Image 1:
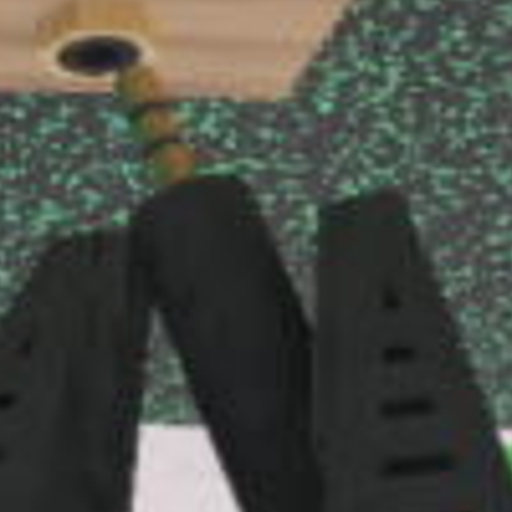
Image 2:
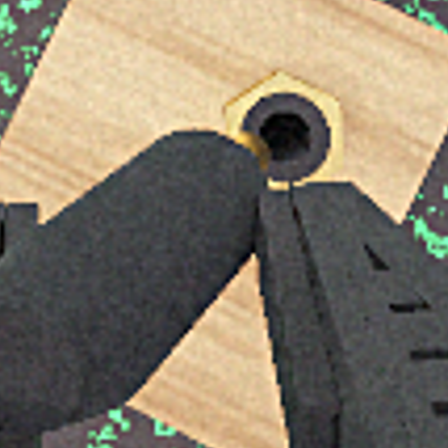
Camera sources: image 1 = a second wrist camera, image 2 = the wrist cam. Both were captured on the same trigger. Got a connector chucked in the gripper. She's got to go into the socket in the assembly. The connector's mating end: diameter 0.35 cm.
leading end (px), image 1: [131, 73]
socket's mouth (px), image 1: [98, 56]
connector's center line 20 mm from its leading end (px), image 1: [216, 277]
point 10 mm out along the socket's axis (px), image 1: [104, 168]
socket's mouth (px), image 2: [285, 137]
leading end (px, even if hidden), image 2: [249, 153]
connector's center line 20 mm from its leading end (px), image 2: [174, 224]
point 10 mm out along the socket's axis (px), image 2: [295, 153]
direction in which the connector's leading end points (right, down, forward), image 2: [0.39, -0.11, 0.92]
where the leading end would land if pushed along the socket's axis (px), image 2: [248, 149]
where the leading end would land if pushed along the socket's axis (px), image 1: [129, 45]
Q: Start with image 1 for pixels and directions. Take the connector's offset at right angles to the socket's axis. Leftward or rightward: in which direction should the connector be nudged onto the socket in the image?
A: Leftward
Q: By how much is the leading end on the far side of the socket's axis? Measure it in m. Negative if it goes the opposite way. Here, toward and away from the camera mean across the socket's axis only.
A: -0.002
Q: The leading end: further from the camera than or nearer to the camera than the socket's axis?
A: nearer
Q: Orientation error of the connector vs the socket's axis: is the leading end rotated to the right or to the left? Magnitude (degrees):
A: left, 15.3°
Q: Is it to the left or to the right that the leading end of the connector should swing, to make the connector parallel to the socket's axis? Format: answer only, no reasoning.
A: right
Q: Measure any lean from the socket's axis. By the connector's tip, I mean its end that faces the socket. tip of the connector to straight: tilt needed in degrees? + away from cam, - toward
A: -10.2°
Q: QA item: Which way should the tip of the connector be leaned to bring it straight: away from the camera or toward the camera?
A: The tip should be leaned 10.2° toward the camera.
